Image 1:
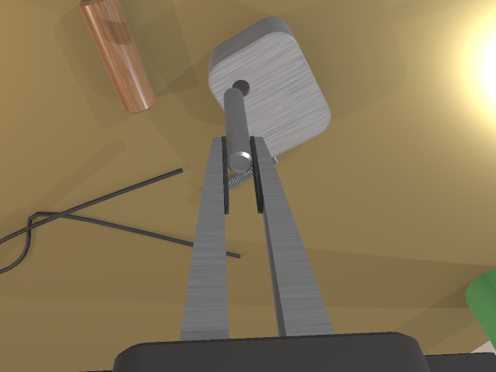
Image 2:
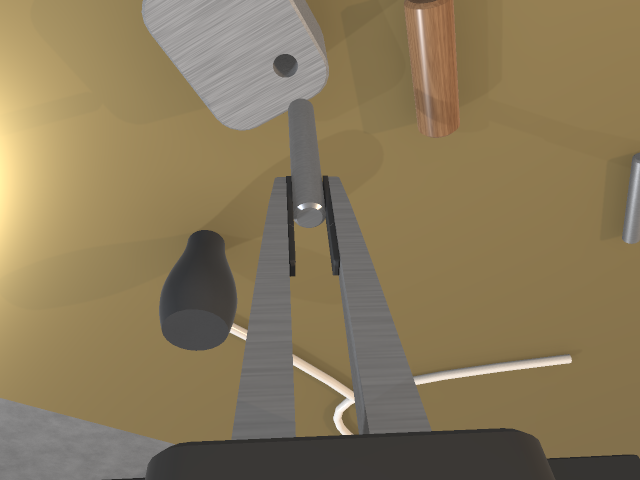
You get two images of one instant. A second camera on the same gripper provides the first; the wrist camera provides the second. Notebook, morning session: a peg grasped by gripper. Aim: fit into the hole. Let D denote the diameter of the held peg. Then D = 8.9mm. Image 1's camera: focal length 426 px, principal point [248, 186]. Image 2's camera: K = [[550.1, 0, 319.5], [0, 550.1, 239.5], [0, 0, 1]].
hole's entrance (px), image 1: [240, 88]
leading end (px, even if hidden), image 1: [233, 96]
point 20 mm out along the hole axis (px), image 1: [243, 104]
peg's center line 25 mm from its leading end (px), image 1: [235, 120]
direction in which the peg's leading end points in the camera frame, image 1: [-0.07, -0.57, 0.82]
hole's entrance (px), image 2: [285, 65]
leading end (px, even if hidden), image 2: [300, 108]
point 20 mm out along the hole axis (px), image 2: [286, 91]
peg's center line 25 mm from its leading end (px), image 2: [303, 148]
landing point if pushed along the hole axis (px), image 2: [298, 79]
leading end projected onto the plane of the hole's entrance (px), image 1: [231, 78]
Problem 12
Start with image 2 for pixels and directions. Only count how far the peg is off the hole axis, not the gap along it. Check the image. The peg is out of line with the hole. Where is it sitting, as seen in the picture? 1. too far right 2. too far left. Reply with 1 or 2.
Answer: 1
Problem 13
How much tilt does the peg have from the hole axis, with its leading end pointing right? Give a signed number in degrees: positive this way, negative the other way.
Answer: 0
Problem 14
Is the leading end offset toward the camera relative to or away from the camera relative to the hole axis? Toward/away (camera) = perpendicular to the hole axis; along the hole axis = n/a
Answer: away
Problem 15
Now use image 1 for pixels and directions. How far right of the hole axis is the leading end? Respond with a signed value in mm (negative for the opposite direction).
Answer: -4
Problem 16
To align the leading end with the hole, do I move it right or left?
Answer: right
